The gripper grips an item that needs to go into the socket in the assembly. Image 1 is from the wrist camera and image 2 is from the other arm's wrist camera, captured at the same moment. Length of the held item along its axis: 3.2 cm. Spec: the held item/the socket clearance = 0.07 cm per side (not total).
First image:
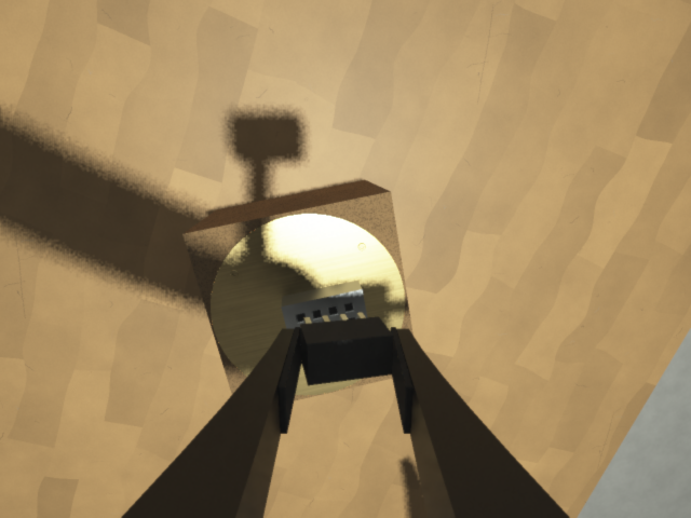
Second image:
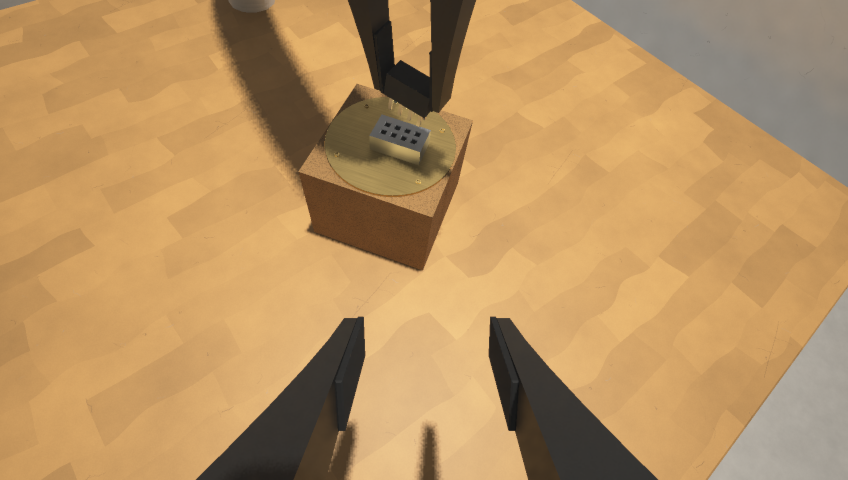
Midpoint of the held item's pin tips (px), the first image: (333, 325)
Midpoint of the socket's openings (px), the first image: (326, 320)
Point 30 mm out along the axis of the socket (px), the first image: (331, 349)
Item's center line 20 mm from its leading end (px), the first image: (343, 345)
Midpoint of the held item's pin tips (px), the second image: (407, 113)
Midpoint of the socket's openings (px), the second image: (400, 132)
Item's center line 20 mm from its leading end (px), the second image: (411, 92)
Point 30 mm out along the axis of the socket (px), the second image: (402, 101)
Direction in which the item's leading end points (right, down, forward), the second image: [-0.20, 0.44, 0.88]
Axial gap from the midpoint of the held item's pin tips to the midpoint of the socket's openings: 17 mm
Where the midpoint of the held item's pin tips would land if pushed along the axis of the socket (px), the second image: (406, 130)
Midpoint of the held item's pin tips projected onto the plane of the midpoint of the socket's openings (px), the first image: (330, 311)
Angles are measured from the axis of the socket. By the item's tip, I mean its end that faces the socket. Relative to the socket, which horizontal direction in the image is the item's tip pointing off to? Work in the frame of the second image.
Left
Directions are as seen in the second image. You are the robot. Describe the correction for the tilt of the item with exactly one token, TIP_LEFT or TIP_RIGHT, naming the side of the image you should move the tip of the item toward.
TIP_RIGHT
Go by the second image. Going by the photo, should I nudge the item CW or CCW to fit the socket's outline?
Nudge it 10.7° CCW.
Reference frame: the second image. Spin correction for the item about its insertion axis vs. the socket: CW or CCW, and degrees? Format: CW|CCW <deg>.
CCW 10.7
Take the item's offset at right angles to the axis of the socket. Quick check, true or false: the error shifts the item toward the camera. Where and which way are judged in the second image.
False
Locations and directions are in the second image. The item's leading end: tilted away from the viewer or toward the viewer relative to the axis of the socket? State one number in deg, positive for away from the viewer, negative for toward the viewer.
3.2
